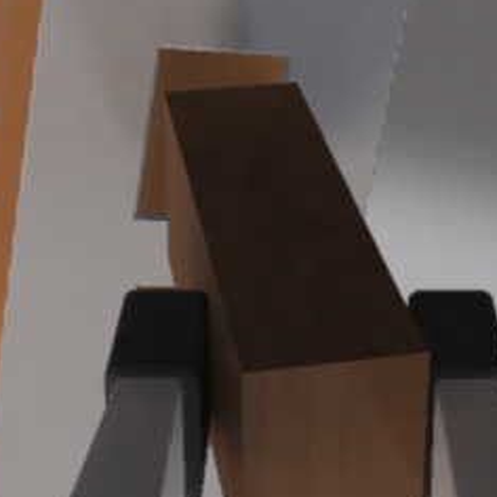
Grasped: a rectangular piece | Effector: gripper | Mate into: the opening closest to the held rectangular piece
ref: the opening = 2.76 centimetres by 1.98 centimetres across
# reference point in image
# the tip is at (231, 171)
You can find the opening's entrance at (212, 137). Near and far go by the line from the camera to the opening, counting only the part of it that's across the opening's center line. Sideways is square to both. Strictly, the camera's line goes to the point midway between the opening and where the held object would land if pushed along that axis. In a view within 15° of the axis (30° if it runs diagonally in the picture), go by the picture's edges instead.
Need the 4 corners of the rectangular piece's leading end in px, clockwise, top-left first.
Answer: (163, 91), (297, 81), (295, 245), (168, 258)
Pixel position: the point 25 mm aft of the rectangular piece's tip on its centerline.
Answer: (261, 260)
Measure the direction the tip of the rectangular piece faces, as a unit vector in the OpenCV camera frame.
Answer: [-0.20, -0.37, 0.91]
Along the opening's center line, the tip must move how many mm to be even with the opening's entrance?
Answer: 12.7 mm
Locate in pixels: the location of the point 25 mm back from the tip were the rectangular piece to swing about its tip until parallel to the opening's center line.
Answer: (275, 254)
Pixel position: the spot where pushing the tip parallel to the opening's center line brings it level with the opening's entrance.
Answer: (212, 135)
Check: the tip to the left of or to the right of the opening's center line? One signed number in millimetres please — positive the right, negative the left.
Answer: 0.2
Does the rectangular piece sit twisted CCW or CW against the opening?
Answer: It sits twisted 10° CCW.
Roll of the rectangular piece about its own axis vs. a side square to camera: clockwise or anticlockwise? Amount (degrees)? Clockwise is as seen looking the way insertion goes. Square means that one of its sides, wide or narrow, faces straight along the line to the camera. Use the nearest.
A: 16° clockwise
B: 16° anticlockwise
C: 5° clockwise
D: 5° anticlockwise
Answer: A
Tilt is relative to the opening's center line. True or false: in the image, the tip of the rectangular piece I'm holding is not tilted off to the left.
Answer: True
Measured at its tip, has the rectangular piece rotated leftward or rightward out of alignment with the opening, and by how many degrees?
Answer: Rightward, 4°
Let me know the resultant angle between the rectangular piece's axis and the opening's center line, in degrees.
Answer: 4
